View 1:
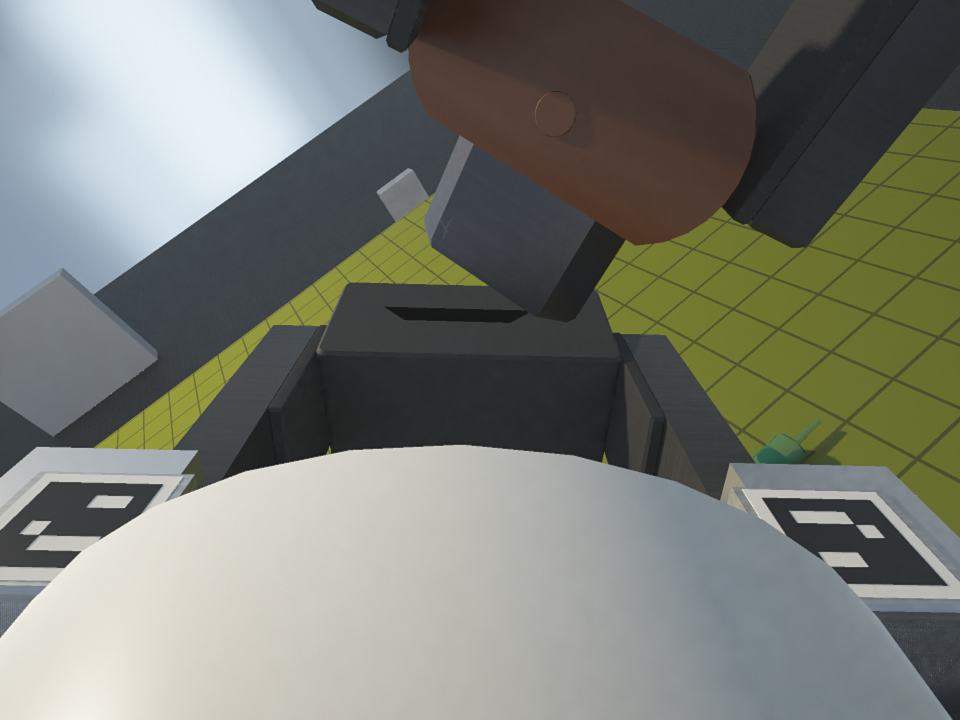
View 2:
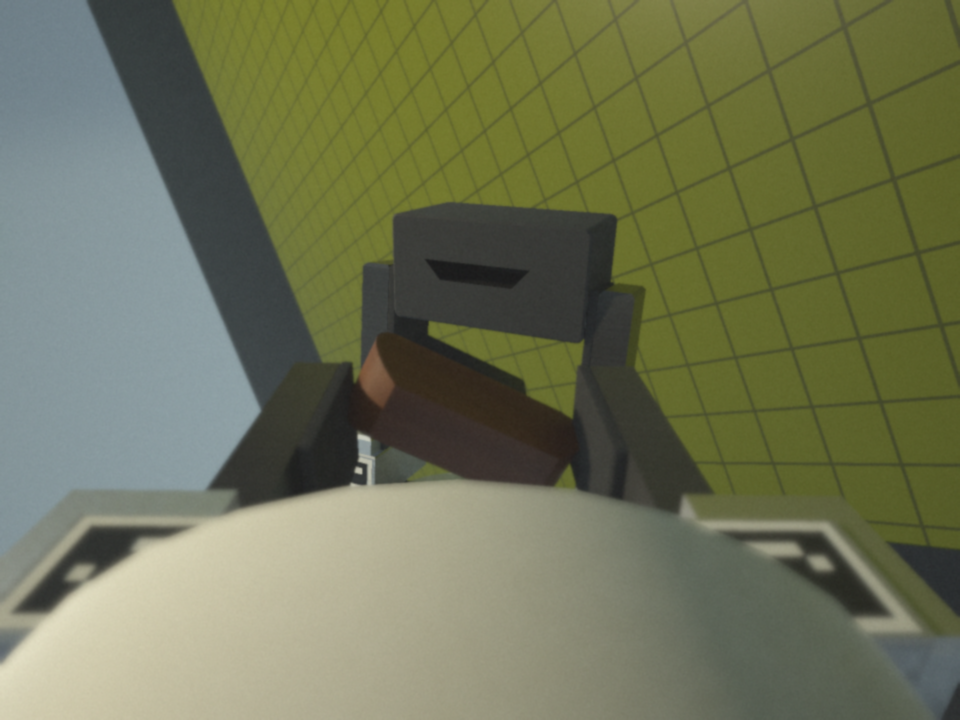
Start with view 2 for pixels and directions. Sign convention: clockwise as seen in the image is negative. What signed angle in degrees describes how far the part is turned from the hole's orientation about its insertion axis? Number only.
-26

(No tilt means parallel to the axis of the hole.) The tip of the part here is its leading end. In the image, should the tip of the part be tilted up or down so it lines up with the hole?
down

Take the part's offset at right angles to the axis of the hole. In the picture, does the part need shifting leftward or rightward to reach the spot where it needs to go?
It needs shifting leftward.

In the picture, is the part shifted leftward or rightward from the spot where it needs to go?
It's shifted rightward.

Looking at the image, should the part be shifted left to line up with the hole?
Yes

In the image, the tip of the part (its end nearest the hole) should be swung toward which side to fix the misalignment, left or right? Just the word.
right

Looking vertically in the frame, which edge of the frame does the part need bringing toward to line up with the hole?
The top edge
